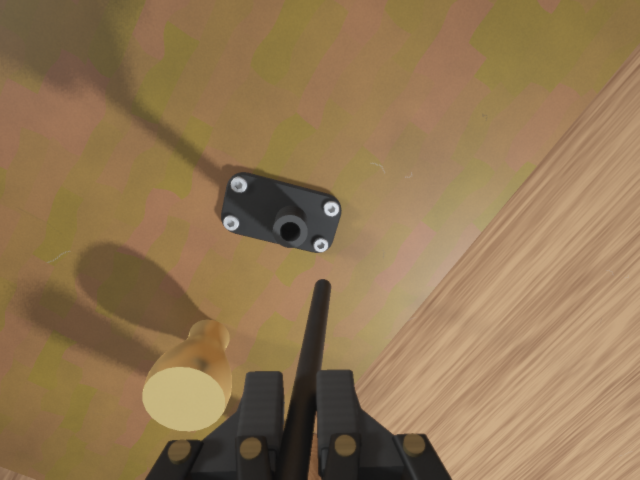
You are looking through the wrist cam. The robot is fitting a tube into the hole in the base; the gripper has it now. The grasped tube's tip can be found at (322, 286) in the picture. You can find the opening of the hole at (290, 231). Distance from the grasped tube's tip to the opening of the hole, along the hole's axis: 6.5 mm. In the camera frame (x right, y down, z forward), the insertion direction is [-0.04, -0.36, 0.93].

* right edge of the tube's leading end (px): (331, 287)
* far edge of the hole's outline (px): (290, 241)
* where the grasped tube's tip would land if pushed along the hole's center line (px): (322, 280)
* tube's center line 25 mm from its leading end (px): (317, 316)
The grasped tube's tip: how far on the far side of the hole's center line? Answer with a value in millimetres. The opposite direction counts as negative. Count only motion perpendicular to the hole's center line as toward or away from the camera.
23.0
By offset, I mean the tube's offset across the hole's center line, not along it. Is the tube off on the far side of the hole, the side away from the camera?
Yes
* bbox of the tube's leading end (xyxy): [314, 279, 331, 294]
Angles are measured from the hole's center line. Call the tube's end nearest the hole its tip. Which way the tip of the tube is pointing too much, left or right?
It points too much to the right.
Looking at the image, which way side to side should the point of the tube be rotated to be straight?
Left
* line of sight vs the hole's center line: 19°
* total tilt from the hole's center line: 7°
